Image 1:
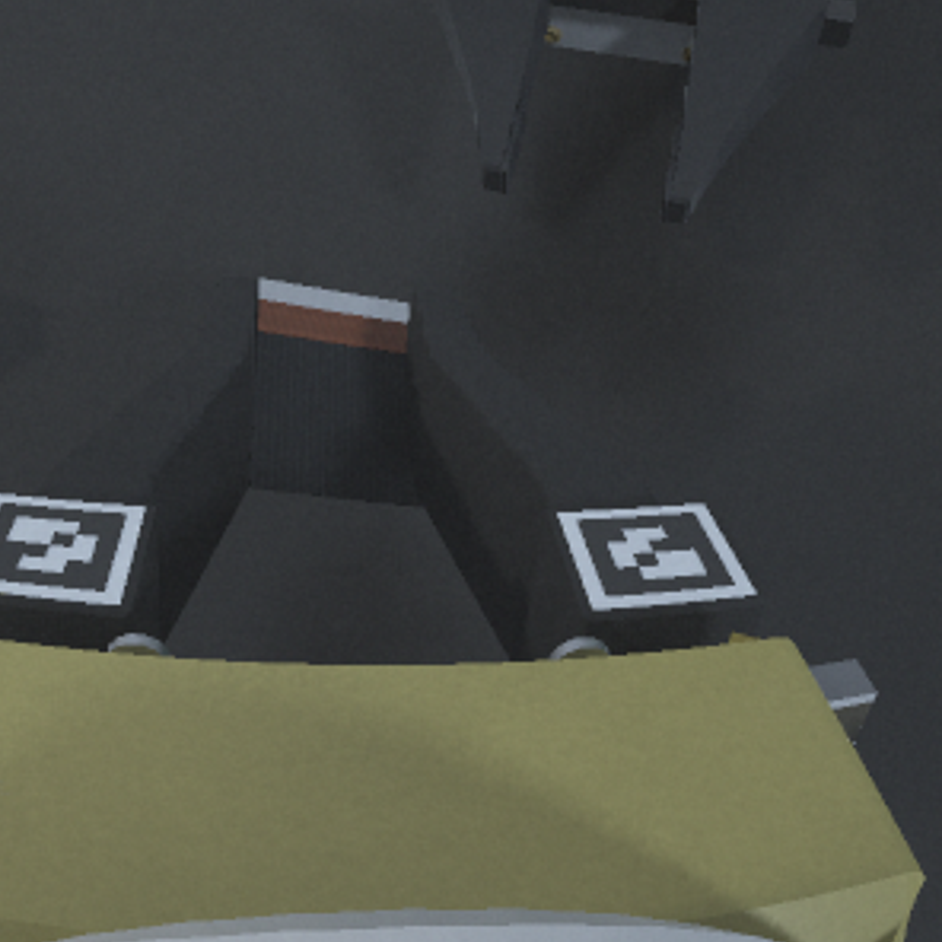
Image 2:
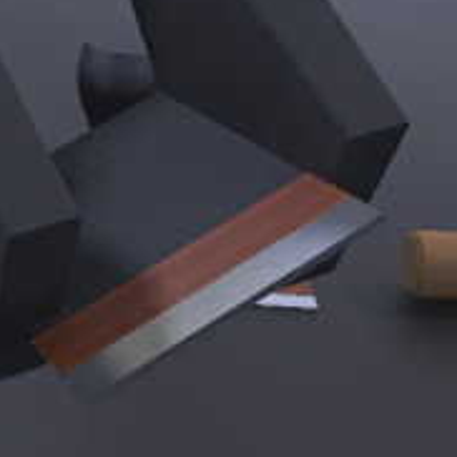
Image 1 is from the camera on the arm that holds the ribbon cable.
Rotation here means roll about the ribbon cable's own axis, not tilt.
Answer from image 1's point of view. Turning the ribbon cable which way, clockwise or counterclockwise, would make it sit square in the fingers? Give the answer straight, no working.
counterclockwise
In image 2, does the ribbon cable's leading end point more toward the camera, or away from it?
toward
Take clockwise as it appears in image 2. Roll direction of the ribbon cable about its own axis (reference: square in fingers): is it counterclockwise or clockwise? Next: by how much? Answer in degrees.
15.1° counterclockwise
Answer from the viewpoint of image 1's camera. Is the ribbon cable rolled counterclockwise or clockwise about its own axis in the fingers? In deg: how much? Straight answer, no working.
15.1° clockwise
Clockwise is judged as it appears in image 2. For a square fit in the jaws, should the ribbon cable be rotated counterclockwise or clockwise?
clockwise
